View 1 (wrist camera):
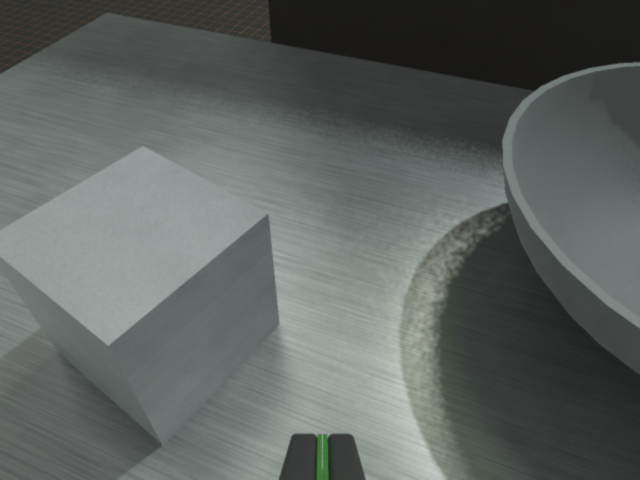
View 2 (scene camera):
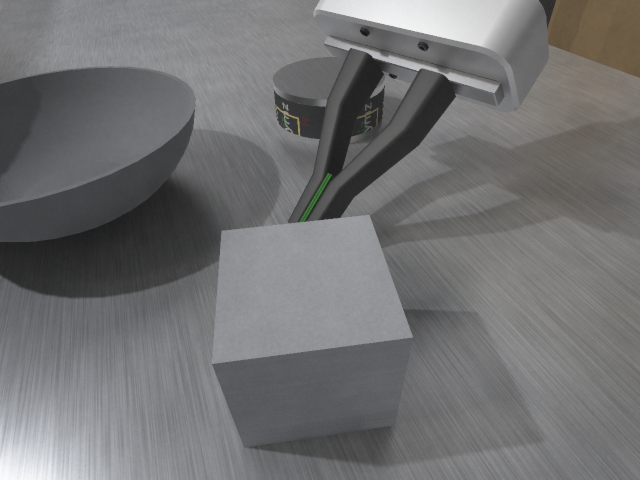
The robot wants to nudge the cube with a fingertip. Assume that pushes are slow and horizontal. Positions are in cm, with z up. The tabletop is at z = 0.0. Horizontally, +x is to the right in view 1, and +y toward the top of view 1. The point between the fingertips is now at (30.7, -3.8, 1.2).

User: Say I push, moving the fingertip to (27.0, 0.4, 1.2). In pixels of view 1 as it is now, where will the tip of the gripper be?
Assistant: (210, 331)

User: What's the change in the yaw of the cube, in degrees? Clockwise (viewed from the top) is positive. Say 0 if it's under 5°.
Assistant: -9
